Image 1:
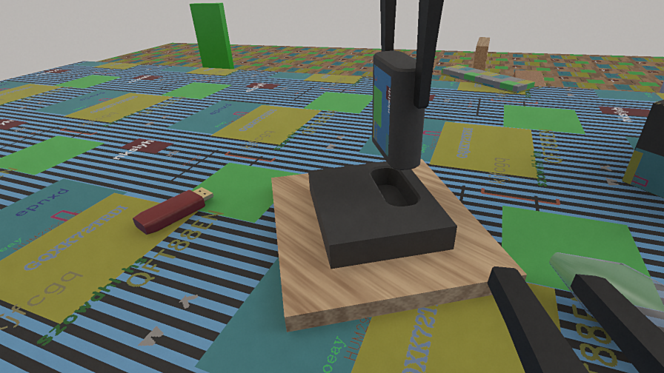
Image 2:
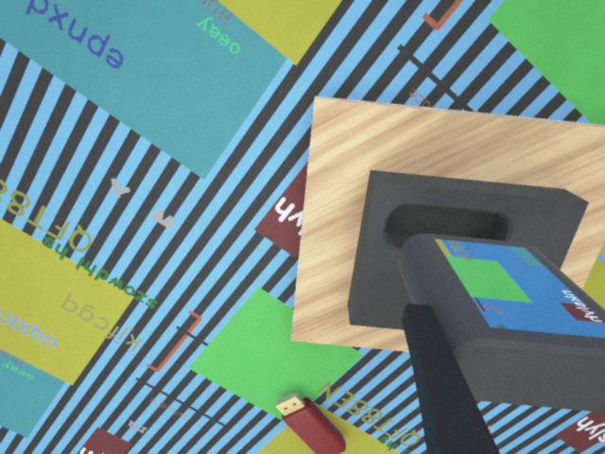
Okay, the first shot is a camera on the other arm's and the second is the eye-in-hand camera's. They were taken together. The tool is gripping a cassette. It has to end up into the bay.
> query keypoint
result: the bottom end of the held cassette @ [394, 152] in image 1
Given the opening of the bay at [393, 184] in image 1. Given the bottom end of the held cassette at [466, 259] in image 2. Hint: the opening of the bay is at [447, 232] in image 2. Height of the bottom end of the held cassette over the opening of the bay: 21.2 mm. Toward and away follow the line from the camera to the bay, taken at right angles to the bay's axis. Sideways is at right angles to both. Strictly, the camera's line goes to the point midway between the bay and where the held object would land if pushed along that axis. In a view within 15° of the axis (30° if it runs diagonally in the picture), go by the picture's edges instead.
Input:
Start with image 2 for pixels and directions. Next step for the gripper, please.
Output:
It's lined up and straight, so slide it straight in.
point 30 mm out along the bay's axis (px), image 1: [395, 138]
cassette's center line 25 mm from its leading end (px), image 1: [396, 111]
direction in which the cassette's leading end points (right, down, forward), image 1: [0.04, 0.86, 0.50]
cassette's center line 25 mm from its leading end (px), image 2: [498, 303]
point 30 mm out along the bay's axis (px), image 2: [476, 273]
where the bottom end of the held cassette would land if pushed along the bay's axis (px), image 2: [447, 232]
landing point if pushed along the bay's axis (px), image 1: [393, 184]
